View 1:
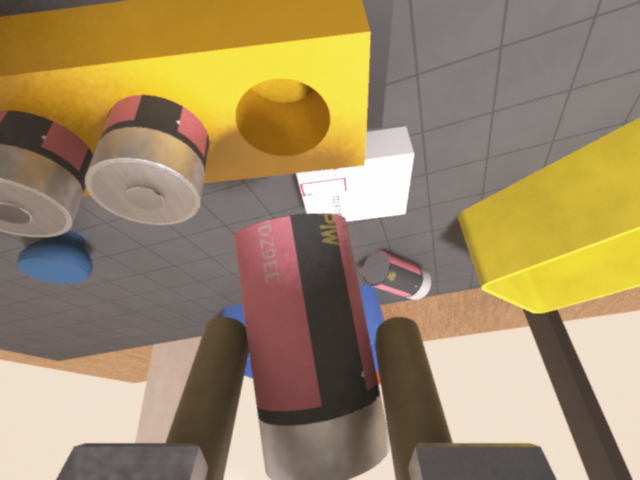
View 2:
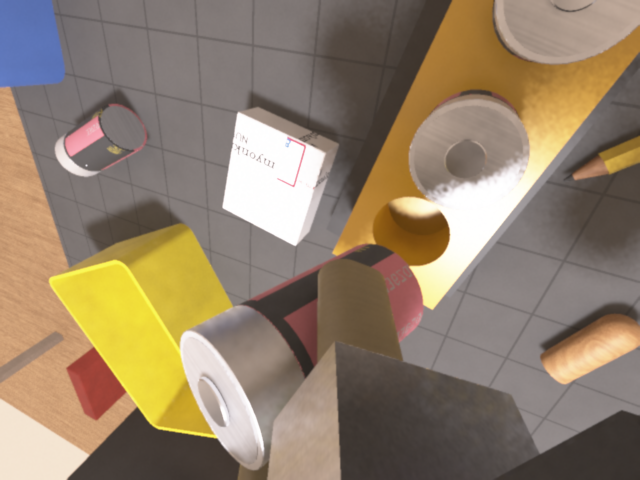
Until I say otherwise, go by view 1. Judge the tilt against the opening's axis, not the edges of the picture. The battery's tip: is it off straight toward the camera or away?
Toward, by 20.4°.

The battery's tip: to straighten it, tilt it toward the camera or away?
Away, by 20.4°.

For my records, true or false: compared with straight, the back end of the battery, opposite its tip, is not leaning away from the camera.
False

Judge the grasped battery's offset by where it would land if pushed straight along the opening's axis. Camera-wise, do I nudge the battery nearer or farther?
nearer

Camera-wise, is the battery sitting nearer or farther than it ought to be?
farther

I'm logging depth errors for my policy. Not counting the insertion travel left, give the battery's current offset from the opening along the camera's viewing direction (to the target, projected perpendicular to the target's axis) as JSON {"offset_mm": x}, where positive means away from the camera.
{"offset_mm": 2.1}

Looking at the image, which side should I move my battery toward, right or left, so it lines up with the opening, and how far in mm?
Left, 1.6 mm

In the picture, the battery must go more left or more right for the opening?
More left

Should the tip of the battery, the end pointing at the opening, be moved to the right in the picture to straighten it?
Yes
